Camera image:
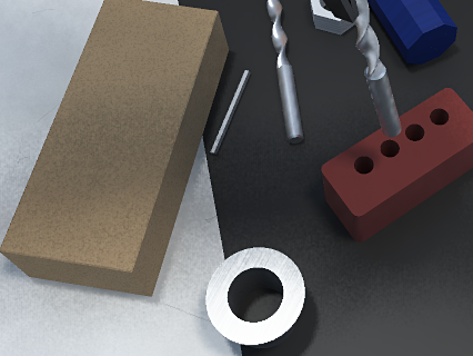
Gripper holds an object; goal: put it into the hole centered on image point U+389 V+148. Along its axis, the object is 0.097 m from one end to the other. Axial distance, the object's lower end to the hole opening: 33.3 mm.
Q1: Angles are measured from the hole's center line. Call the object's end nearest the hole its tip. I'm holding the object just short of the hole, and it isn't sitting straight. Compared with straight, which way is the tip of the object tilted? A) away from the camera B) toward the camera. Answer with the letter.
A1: B
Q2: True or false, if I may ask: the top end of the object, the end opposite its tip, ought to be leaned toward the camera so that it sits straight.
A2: True
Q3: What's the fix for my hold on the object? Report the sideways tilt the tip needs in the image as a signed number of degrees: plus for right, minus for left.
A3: -10°
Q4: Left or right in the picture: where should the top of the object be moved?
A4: Right
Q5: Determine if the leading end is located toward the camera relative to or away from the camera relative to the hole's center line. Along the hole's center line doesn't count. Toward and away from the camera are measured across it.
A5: Toward
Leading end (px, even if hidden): (392, 129)
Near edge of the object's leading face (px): (391, 136)
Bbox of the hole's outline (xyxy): [379, 139, 399, 157]
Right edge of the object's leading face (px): (399, 129)
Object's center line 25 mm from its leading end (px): (382, 97)
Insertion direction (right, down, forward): [-0.03, 0.50, 0.86]
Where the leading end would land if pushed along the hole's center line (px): (391, 163)
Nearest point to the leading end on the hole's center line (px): (390, 113)
